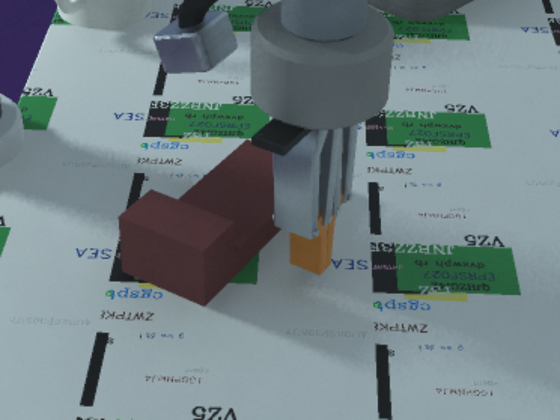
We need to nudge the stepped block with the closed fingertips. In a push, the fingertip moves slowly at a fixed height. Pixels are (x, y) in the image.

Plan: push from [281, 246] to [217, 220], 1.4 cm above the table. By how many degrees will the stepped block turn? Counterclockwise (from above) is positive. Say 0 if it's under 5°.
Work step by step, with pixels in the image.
In the image, it goes mostly left.
The center of mass is at [215, 221].
The push's line passes through the center of mass.
Pushing left, through the center of mass, slides it with almost no turn.
Answer: 0
